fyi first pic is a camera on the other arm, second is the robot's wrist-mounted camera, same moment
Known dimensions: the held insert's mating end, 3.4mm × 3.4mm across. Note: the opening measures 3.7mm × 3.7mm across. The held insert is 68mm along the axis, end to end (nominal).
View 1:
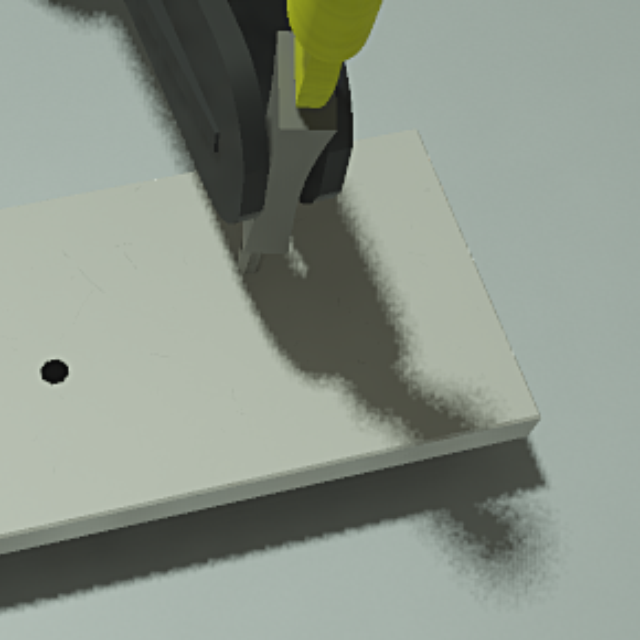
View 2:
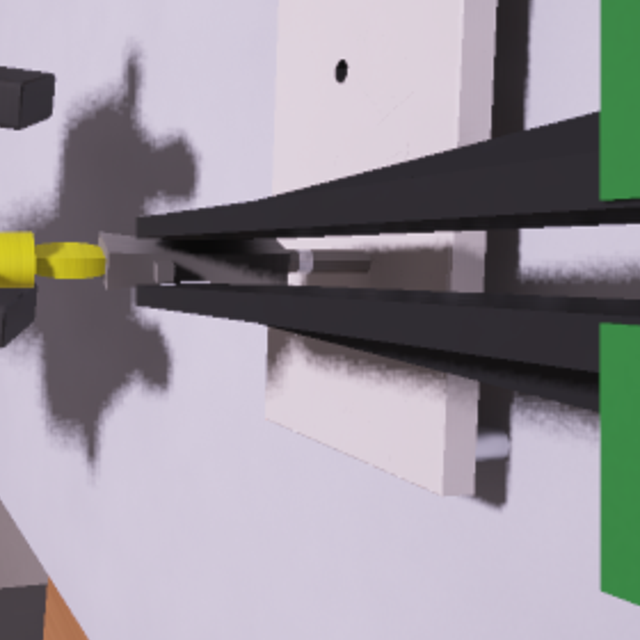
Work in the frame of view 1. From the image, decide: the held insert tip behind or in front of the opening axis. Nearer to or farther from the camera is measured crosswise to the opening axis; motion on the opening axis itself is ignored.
behind

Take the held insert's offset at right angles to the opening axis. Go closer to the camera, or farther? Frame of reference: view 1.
Closer.

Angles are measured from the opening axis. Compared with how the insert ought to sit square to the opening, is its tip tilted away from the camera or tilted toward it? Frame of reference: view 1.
Away from the camera

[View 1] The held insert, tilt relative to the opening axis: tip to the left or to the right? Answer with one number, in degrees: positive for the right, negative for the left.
-3

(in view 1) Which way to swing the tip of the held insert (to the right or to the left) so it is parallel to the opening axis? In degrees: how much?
3° right
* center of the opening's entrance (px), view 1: (54, 371)
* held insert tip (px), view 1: (249, 262)
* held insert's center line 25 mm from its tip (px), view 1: (280, 165)
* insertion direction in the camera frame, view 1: [0.00, 0.37, 0.93]
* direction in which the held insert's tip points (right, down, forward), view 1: [-0.06, 0.18, 0.98]
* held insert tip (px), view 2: (366, 261)
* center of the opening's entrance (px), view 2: (341, 71)
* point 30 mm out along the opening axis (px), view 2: (168, 60)
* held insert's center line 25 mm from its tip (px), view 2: (205, 260)
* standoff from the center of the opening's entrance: 0.8 mm
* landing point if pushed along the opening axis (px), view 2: (371, 261)
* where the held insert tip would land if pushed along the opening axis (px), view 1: (248, 266)

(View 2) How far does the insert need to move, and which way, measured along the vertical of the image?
29.4 mm toward the top

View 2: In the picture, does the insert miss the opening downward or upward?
It misses downward in the picture.

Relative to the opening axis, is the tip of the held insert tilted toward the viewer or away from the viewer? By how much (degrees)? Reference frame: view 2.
11° toward
